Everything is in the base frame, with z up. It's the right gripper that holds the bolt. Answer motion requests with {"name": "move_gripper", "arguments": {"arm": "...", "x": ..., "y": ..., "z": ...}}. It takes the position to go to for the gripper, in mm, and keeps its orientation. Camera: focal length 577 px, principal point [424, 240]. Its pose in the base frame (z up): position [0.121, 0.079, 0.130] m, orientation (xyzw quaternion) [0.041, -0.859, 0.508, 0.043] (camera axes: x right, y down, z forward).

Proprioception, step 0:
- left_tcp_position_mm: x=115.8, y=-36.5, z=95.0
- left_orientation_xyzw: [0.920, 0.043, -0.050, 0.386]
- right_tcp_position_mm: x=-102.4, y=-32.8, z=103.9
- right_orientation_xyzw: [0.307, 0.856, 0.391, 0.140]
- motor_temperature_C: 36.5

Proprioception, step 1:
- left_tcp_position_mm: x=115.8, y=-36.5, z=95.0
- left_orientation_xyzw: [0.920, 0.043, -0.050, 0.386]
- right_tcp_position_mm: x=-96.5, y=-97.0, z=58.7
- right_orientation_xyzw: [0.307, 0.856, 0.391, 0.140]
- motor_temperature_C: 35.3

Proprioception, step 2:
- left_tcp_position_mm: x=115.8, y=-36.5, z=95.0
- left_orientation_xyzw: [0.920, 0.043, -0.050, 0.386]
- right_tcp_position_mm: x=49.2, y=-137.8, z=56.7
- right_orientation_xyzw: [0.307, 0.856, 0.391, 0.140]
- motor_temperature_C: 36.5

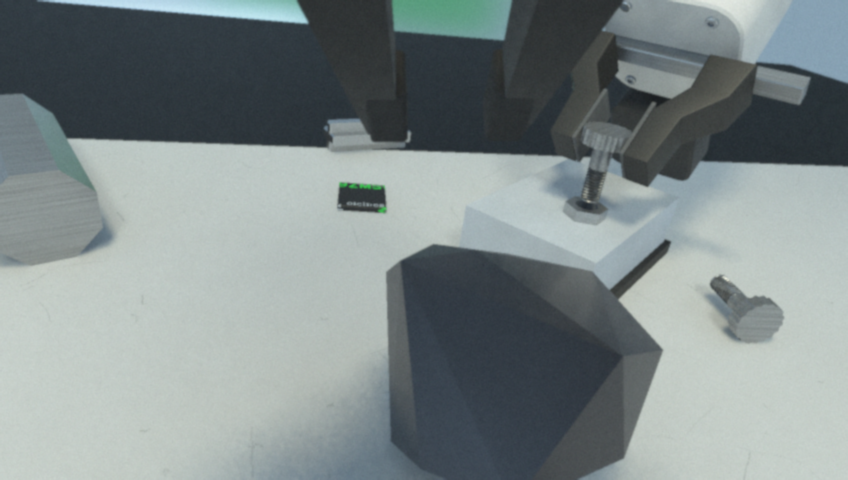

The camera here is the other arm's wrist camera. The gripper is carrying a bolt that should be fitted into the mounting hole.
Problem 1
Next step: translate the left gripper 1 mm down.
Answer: {"name": "move_gripper", "arguments": {"arm": "left", "x": 115.8, "y": -36.5, "z": 94.0}}

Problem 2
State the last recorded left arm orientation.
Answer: [0.920, 0.043, -0.050, 0.386]
